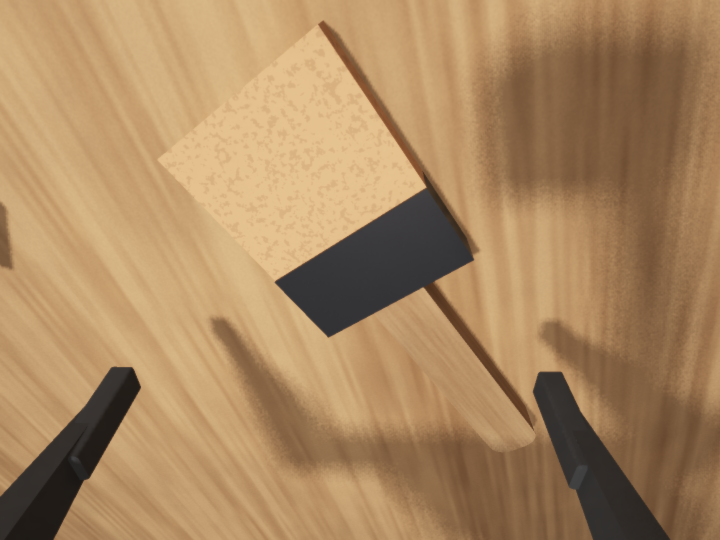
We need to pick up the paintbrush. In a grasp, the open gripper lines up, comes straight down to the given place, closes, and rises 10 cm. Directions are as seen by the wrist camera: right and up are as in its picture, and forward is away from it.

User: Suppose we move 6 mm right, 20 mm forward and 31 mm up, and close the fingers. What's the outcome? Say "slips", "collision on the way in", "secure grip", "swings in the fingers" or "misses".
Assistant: secure grip

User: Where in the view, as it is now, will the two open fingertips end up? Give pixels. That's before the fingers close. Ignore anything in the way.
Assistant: (190, 259) and (528, 261)

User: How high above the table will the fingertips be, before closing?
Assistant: 7 mm
